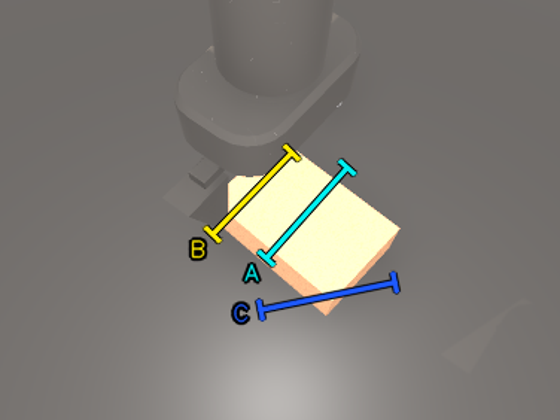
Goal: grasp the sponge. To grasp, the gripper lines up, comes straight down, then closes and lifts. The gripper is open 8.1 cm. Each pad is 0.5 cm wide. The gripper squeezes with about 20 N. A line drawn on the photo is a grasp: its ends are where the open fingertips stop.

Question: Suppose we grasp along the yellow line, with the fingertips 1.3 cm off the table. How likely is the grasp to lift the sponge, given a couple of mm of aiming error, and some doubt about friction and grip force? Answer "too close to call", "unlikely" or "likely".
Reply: likely
